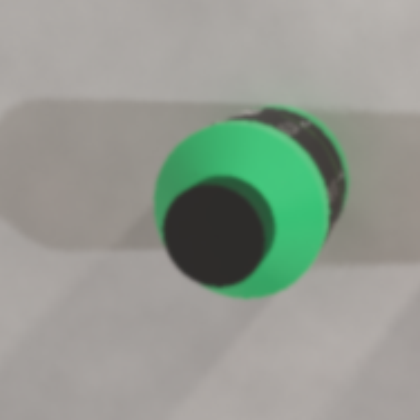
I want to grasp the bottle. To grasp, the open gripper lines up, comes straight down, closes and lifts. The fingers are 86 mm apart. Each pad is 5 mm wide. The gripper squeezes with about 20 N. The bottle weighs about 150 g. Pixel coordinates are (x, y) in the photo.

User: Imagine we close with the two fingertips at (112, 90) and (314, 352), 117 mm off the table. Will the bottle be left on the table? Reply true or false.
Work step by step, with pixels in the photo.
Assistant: Way in: clear.
The fingers overlap it by 5 mm from their tips.
Width at the pads: 27 mm
Once gripped, the pads press on it head-on.
Weight: about 150 g
Center of mass: (258, 198), 2 mm horizontally from the middle of where it's gripped
The pads can hold that.
Answer: false
